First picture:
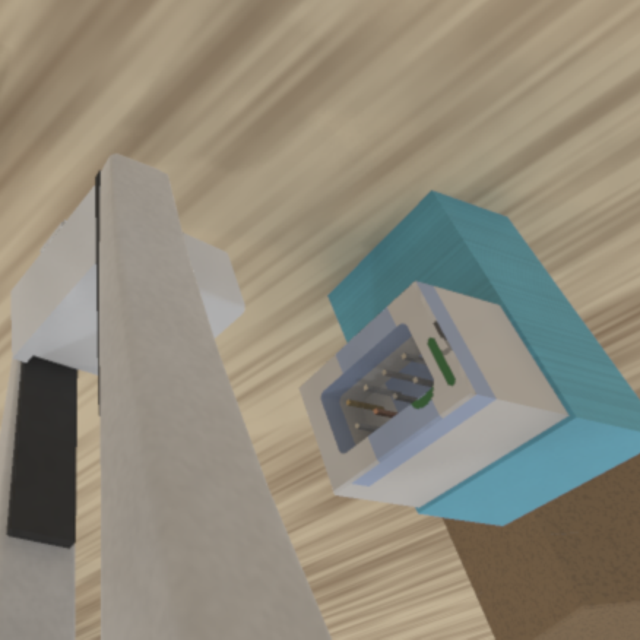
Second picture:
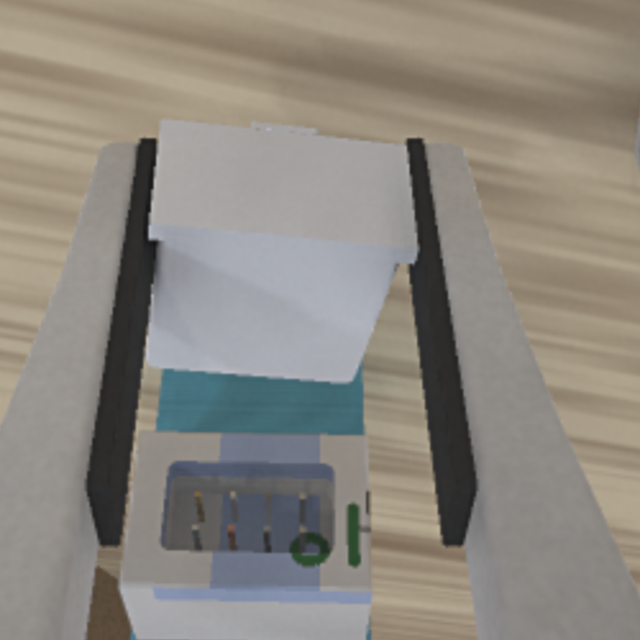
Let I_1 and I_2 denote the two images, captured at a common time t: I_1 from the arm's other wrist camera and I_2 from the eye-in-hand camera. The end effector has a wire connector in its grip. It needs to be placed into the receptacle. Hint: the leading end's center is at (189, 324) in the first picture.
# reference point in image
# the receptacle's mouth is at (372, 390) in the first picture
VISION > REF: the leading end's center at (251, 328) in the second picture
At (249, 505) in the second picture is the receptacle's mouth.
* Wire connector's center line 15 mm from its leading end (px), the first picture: (97, 289)
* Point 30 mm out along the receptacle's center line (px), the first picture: (197, 352)
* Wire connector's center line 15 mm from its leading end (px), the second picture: (274, 231)
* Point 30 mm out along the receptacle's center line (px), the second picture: (238, 367)
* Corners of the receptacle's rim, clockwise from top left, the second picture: (168, 460), (334, 463), (335, 553), (159, 550)
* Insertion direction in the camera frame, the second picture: [0.01, 0.66, 0.75]
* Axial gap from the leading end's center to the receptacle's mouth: 31.2 mm
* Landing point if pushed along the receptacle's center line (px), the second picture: (260, 477)
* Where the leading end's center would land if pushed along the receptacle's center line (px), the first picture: (368, 365)
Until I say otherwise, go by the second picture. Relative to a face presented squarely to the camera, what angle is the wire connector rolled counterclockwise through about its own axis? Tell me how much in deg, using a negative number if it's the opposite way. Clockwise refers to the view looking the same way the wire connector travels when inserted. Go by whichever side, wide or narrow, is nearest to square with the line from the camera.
10
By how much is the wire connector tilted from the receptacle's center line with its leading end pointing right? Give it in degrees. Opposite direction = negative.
-9
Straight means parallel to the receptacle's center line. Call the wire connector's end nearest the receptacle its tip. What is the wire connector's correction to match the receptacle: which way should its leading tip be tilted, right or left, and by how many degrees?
Right, 9 degrees
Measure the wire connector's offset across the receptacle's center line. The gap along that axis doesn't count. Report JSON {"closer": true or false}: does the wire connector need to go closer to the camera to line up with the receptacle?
{"closer": true}
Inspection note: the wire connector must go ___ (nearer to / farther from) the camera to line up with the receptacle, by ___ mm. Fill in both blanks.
Nearer to, 3.5 mm
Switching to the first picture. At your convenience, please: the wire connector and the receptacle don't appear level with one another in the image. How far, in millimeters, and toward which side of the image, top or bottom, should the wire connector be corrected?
Toward the bottom, 3.5 mm
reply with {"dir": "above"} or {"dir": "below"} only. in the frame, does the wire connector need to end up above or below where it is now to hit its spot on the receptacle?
{"dir": "below"}
